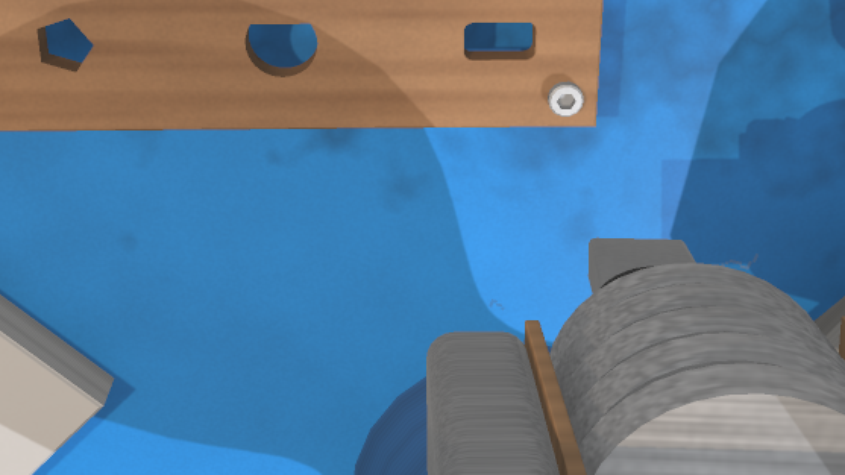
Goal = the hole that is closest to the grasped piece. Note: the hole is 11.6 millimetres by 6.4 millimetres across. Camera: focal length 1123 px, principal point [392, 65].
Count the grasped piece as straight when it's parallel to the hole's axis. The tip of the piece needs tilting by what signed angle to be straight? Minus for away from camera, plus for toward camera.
+15°
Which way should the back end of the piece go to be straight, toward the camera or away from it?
Away from the camera, by 15°.
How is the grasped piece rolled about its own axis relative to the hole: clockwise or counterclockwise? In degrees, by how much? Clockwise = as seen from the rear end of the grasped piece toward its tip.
0°
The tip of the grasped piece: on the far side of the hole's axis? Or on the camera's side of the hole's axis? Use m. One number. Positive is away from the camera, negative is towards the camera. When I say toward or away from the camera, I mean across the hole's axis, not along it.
0.004
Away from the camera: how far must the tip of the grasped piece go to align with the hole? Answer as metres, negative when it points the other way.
-0.004
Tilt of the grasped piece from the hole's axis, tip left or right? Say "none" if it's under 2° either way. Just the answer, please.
none
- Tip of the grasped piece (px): [636, 259]
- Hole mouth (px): [499, 41]
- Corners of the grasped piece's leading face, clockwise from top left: [590, 237], [682, 239], [681, 282], [590, 279]
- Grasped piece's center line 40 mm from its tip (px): [703, 424]
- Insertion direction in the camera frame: [0.00, -0.36, 0.93]
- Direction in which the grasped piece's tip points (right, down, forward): [0.09, -0.13, 0.99]
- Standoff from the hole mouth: 0.067 m
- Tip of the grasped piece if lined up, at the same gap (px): [552, 254]
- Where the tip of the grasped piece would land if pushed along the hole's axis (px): [554, 45]
